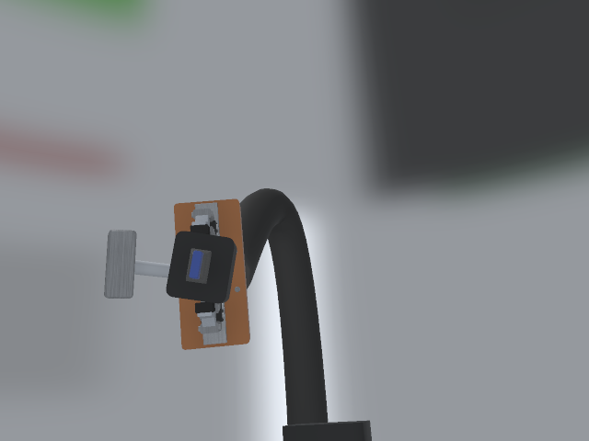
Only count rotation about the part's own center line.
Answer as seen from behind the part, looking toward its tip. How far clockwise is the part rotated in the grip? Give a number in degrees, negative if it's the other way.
-13
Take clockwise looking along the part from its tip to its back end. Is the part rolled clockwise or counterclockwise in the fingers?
Clockwise
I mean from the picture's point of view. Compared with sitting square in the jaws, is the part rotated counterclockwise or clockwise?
Clockwise
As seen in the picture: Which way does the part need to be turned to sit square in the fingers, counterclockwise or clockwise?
Counterclockwise
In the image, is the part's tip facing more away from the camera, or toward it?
Toward
